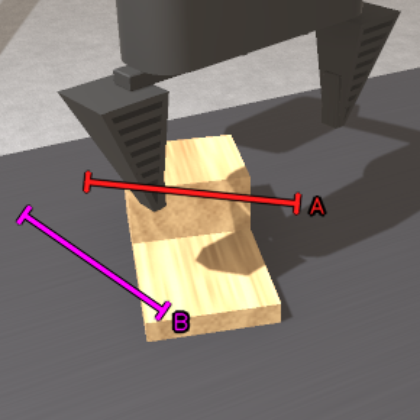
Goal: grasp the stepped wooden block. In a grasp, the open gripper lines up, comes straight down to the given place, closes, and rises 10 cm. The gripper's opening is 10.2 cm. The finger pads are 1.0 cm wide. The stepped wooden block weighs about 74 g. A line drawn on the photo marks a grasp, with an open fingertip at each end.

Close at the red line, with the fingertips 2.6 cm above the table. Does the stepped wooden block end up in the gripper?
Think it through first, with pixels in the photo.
Open fingertips: [87, 181] and [297, 203]
Way in: clear.
The fingers overlap it by 1.2 cm from their tips.
Width at the pads: 6.2 cm
Once gripped, the pads press on it about 10° from head-on.
Weight: about 74 g
Center of mass: [188, 214], 0.4 cm horizontally from the middle of where it's gripped
The pads can hold that.
Answer: Yes
